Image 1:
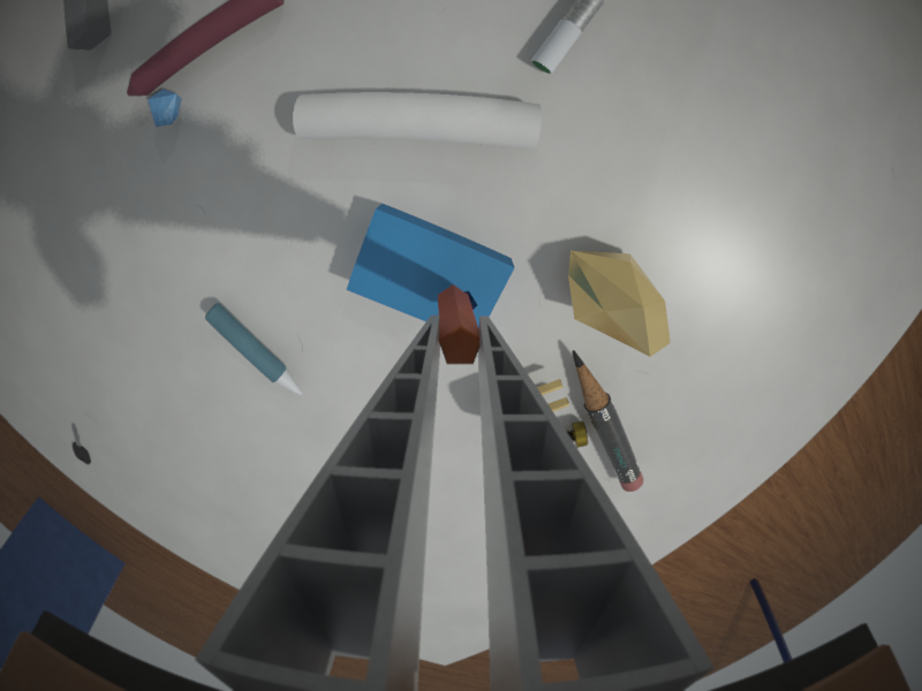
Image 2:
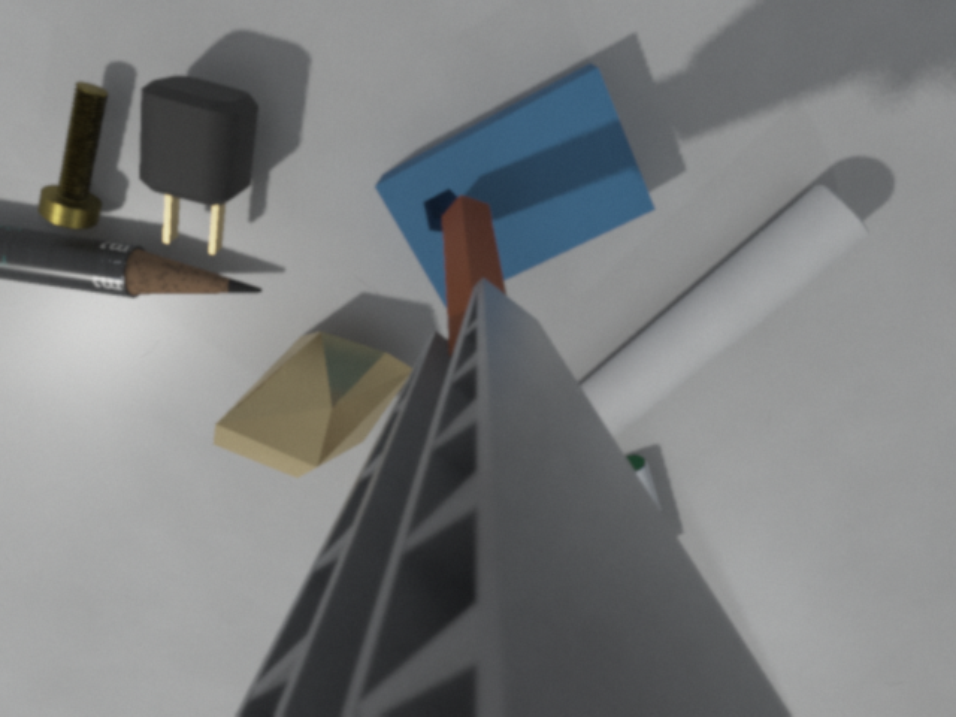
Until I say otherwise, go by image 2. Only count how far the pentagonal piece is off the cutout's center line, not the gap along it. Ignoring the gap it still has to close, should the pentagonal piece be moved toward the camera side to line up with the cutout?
No
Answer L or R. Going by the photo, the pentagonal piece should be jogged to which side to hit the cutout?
L
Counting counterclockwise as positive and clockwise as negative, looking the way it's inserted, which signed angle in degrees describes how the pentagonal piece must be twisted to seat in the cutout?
-23°
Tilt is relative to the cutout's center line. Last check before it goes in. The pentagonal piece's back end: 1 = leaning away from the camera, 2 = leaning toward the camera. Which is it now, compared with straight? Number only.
1
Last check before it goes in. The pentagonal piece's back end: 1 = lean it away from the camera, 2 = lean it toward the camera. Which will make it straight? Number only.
2
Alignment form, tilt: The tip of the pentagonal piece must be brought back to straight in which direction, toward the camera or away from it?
The tip must be brought back 7° away from the camera.
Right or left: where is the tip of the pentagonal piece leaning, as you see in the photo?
left
